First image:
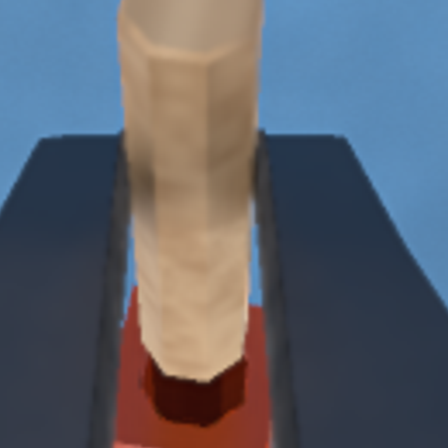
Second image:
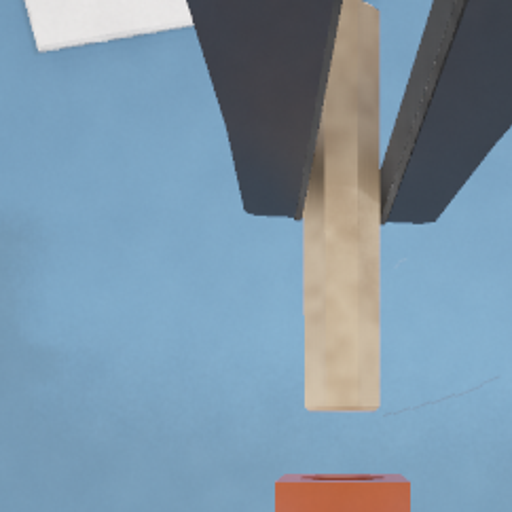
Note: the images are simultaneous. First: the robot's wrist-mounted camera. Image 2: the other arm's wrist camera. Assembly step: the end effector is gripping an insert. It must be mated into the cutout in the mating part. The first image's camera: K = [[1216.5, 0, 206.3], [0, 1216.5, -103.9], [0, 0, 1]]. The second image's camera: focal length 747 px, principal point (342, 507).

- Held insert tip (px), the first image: (195, 331)
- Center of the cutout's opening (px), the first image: (195, 372)
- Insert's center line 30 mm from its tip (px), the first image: (191, 60)
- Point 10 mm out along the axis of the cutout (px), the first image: (195, 305)
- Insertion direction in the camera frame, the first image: [-0.01, 0.72, 0.70]
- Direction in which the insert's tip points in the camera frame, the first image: [0.00, 0.72, 0.70]
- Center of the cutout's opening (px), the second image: (342, 477)
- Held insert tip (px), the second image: (342, 411)
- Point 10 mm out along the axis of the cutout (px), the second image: (342, 370)
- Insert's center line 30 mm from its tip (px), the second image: (340, 72)
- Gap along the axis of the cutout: 6 mm
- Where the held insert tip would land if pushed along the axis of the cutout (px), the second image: (342, 477)
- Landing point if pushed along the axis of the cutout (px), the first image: (195, 372)
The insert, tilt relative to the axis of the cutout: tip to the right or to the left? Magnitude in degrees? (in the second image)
0°
